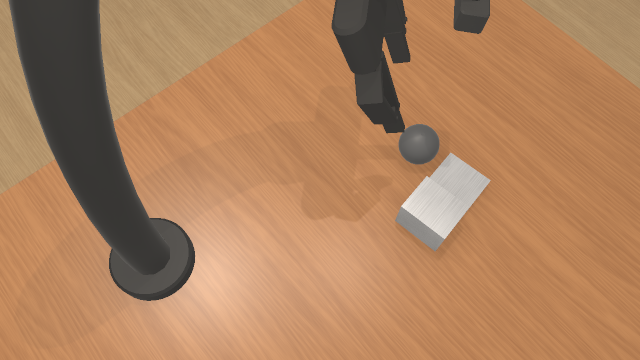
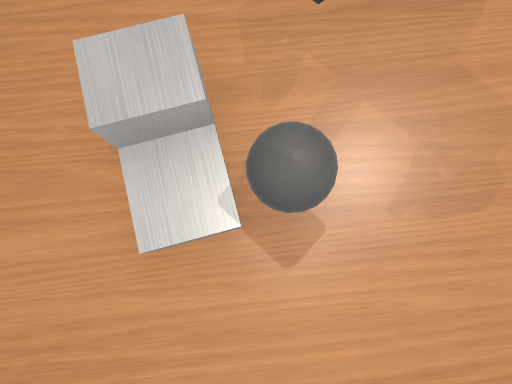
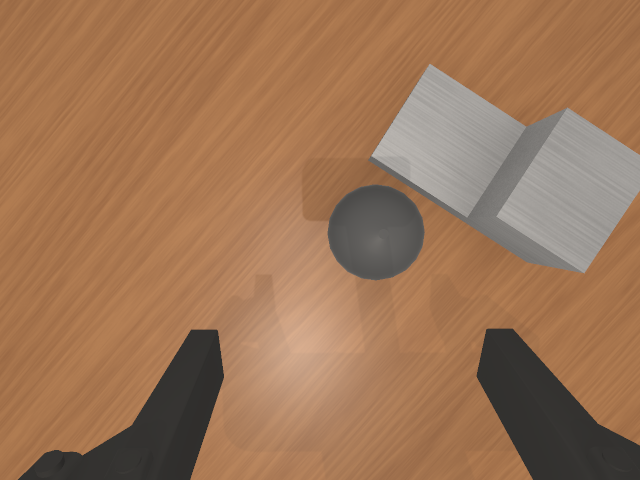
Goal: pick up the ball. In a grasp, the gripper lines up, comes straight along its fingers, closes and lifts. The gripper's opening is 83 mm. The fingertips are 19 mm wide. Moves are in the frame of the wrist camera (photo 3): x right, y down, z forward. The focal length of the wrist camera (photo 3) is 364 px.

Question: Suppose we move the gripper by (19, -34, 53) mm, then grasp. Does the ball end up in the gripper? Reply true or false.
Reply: false
